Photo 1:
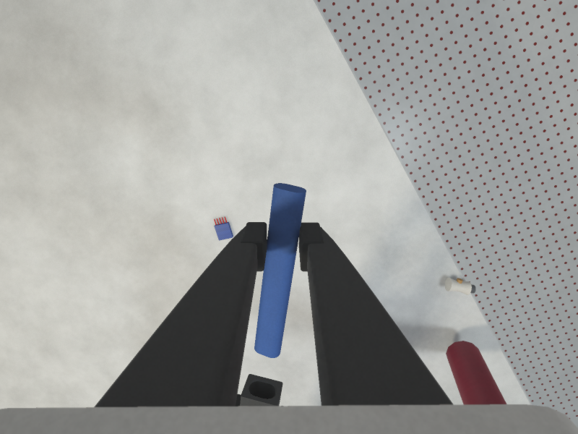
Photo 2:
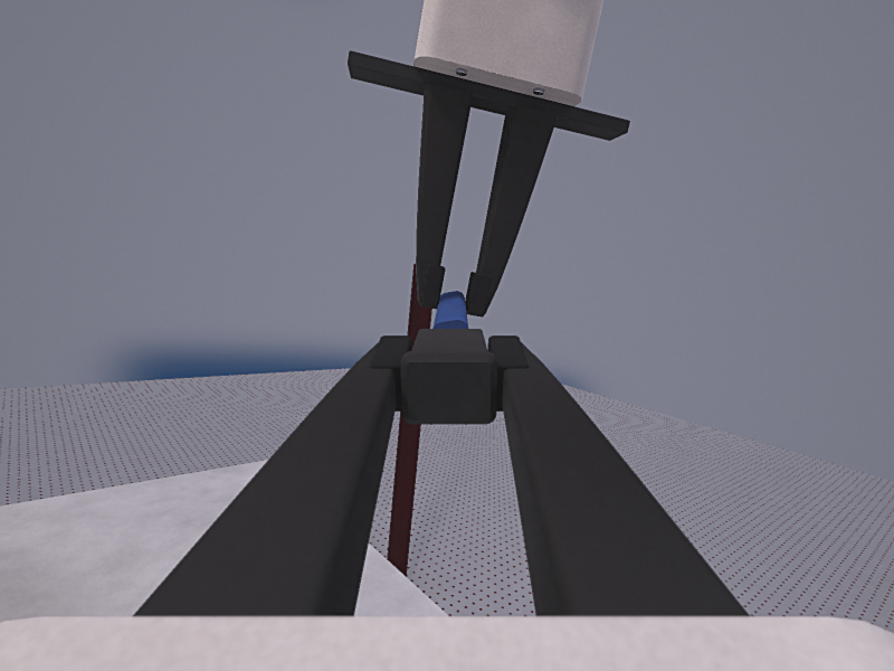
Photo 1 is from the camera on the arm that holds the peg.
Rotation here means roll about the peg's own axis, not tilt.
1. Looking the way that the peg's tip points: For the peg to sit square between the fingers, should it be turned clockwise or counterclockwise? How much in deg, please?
19° counterclockwise
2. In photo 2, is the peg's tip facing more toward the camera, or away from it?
Toward
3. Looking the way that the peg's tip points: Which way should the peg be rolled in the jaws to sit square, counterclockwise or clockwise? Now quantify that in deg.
19° counterclockwise
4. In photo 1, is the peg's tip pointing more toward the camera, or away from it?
Away
